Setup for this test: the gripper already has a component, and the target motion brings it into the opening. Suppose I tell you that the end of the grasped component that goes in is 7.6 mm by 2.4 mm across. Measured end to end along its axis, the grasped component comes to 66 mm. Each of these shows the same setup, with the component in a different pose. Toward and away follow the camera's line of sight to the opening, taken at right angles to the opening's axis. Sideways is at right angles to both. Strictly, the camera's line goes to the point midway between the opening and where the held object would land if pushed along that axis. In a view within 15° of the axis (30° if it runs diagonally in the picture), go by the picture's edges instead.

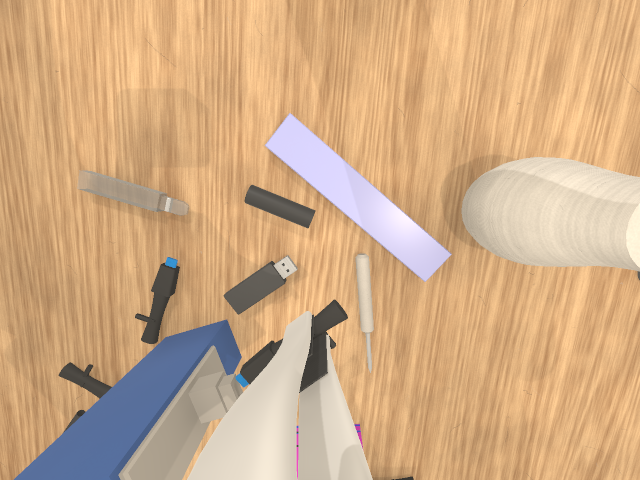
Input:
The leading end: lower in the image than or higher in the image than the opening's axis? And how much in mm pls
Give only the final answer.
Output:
Higher, 3.4 mm
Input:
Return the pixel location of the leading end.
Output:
(239, 381)
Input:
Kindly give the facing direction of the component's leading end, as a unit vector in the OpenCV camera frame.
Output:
[-0.79, 0.60, 0.10]
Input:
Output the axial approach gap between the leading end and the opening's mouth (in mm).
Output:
2.0 mm

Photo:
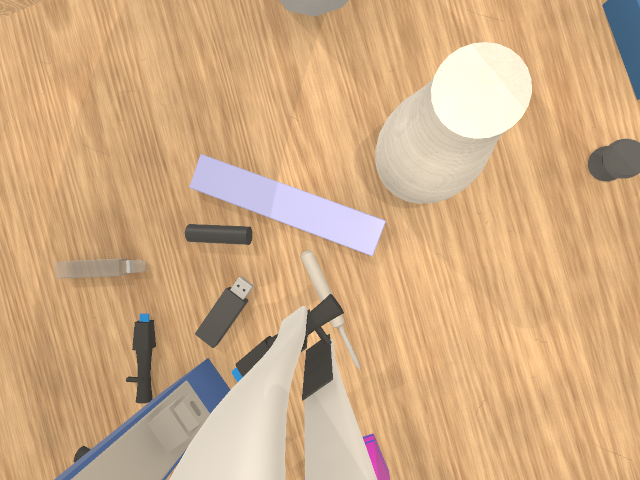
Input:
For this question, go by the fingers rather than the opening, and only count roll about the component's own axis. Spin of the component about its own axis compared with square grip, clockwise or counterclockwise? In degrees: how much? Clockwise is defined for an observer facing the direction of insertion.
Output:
Clockwise, 16.8°
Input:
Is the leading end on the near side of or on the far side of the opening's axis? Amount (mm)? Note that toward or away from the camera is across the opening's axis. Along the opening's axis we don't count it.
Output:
Far side, 3.4 mm
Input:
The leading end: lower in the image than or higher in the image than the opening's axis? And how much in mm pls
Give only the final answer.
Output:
Higher, 1.0 mm
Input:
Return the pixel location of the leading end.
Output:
(235, 377)
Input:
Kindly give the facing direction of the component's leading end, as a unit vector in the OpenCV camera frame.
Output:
[-0.79, 0.60, 0.10]
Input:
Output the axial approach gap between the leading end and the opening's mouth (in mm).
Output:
25.6 mm

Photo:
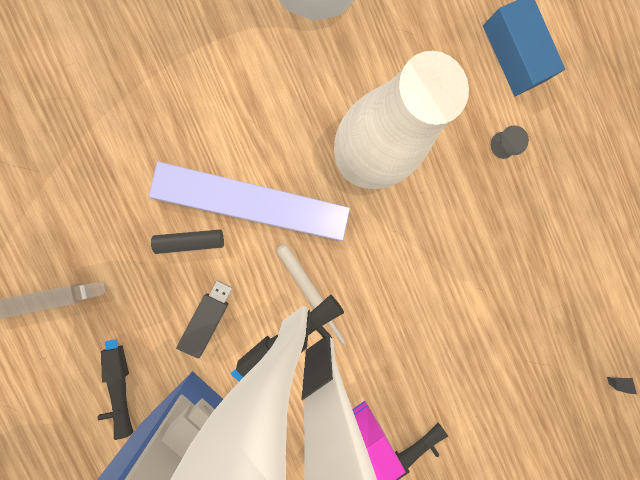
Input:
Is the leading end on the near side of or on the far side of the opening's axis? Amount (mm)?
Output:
Far side, 0.2 mm
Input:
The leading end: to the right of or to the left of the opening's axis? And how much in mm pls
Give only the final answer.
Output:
Left, 2.5 mm
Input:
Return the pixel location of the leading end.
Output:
(235, 377)
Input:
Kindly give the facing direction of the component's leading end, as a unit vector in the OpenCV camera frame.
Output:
[-0.79, 0.60, 0.10]
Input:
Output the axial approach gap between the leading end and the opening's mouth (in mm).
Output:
20.5 mm

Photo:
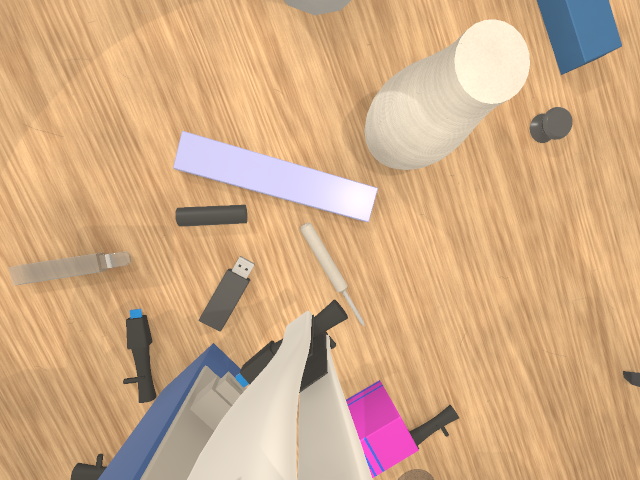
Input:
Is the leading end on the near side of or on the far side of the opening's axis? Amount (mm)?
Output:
Near side, 0.3 mm
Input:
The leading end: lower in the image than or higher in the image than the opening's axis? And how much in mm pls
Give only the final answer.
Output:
Lower, 0.3 mm
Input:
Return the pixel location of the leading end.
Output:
(239, 381)
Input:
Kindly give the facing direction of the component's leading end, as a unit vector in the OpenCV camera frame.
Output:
[-0.79, 0.60, 0.10]
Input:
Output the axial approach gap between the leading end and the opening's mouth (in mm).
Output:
2.5 mm

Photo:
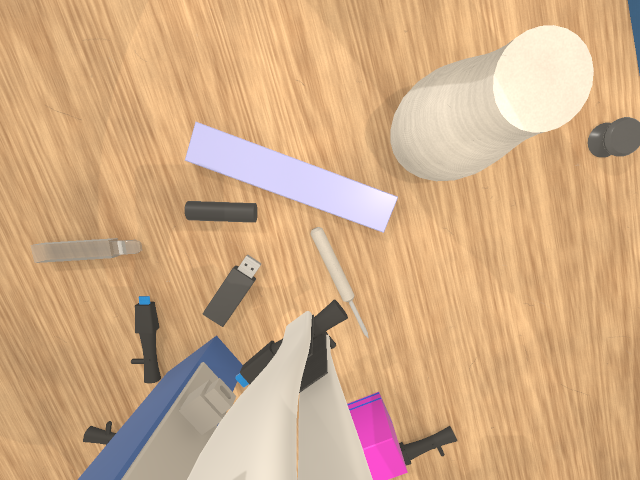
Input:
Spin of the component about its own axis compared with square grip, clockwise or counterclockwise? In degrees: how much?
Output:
0.0°
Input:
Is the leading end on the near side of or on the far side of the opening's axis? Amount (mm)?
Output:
0.0 mm
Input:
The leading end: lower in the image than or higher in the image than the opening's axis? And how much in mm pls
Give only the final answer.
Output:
0.0 mm
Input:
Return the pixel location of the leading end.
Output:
(239, 381)
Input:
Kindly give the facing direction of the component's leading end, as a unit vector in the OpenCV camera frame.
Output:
[-0.79, 0.60, 0.10]
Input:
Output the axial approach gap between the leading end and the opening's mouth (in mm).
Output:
9.9 mm

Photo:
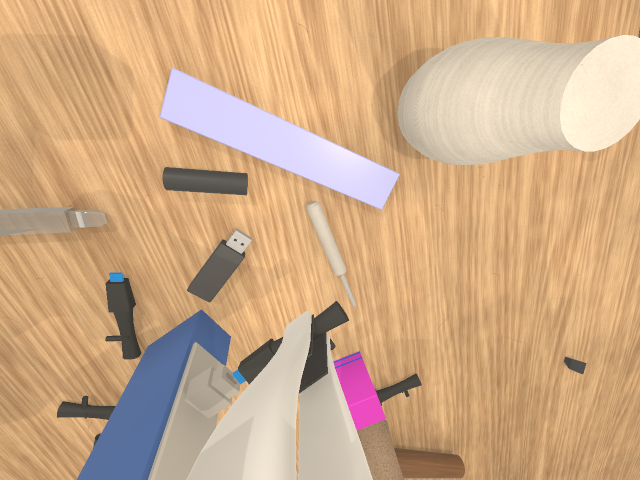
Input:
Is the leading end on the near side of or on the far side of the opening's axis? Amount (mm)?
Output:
Far side, 0.4 mm
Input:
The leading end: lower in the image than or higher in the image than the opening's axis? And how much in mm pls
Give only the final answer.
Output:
Lower, 1.5 mm
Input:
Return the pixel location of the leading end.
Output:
(237, 378)
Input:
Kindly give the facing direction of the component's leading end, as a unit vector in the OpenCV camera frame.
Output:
[-0.83, 0.56, 0.09]
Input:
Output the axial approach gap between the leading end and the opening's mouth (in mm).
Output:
2.4 mm

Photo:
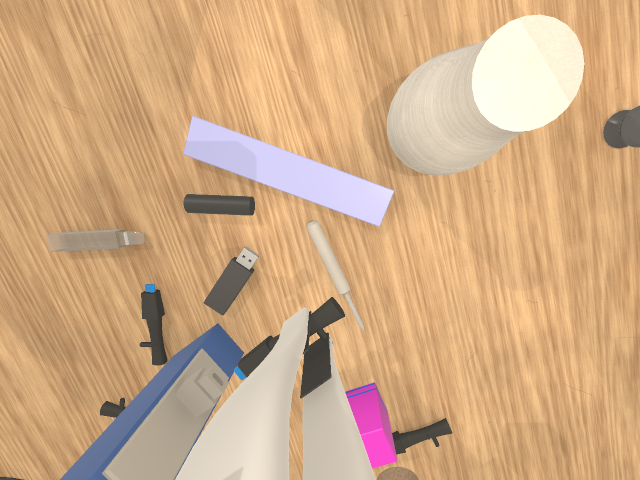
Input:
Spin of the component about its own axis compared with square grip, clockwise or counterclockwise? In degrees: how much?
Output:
Clockwise, 3.4°
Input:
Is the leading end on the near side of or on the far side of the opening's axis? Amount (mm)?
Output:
Near side, 3.2 mm
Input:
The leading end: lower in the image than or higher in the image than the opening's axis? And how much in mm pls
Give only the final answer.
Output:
Lower, 4.0 mm
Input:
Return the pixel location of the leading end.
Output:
(238, 374)
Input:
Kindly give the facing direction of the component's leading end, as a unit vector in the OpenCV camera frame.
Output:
[-0.79, 0.58, 0.17]
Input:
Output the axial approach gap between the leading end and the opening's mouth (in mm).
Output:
14.7 mm

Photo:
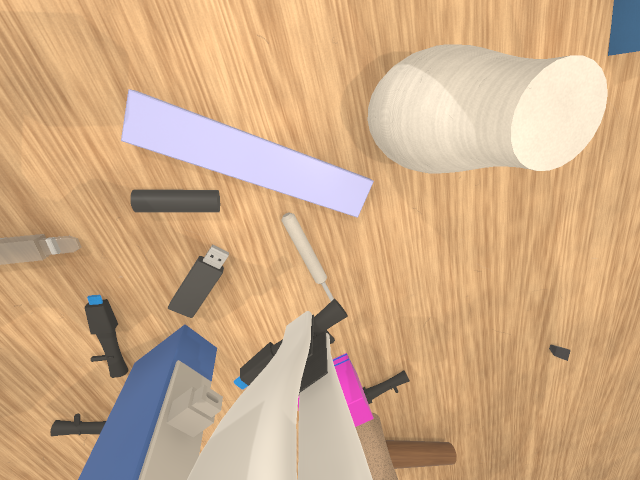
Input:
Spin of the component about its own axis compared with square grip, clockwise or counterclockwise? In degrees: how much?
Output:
Counterclockwise, 17.8°
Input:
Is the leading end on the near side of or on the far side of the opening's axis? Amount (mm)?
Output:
Near side, 3.3 mm
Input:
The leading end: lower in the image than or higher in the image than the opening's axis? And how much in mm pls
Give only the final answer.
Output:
Lower, 2.6 mm
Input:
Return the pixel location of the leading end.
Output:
(238, 385)
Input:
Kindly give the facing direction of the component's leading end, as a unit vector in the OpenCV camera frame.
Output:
[-0.79, 0.61, 0.03]
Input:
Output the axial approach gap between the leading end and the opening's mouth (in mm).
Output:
18.2 mm
